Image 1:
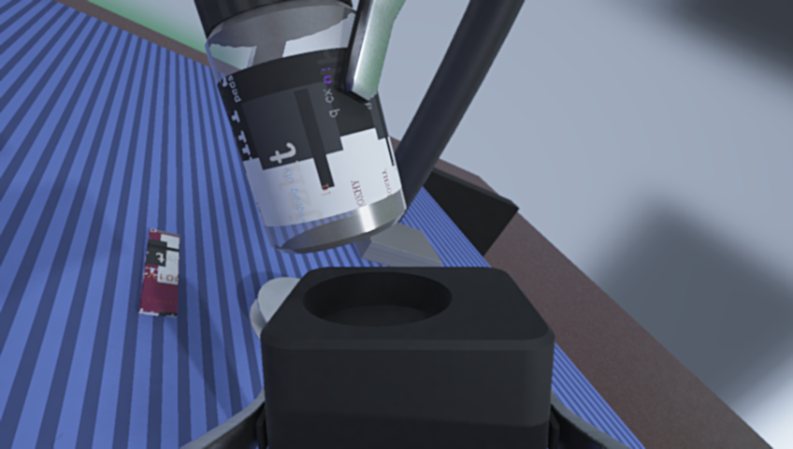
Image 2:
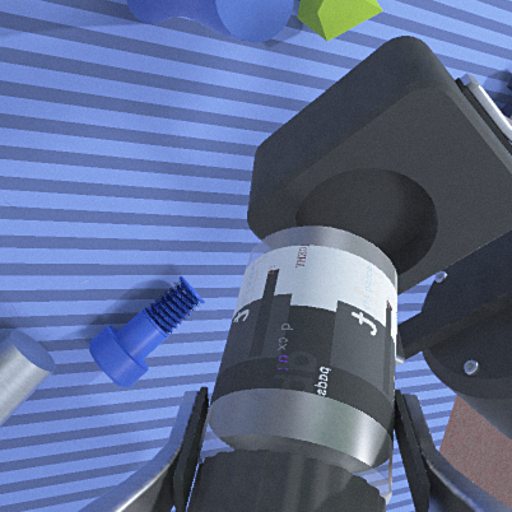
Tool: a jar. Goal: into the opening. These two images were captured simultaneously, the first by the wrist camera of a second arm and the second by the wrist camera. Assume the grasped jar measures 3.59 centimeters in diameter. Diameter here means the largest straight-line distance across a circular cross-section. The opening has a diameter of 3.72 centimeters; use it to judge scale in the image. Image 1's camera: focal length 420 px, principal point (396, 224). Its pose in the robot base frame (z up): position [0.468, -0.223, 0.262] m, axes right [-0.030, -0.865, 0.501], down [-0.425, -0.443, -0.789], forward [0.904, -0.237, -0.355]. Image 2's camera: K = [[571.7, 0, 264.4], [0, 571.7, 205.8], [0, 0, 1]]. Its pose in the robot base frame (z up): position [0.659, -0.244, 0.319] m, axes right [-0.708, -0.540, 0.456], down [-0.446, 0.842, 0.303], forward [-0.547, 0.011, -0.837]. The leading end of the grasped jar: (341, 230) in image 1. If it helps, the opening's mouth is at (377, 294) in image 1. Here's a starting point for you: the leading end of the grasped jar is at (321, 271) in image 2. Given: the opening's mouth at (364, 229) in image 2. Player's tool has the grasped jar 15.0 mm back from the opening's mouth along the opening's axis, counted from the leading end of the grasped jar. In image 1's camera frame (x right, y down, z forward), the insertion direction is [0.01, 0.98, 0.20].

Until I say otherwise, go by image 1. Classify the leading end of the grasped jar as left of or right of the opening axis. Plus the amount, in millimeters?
left, 9.0 mm
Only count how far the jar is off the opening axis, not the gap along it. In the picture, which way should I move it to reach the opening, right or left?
right
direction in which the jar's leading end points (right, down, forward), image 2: [0.18, -0.70, 0.69]
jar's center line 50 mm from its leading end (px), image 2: (290, 486)
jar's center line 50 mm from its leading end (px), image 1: (283, 28)
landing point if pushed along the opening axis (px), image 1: (342, 285)
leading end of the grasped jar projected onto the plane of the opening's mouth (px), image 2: (319, 234)
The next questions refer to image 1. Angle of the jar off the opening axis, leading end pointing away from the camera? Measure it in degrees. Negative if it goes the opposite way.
1
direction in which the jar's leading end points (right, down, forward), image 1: [0.24, 0.94, 0.23]
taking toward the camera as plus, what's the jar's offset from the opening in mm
-7.7 mm
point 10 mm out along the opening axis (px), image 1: (377, 256)
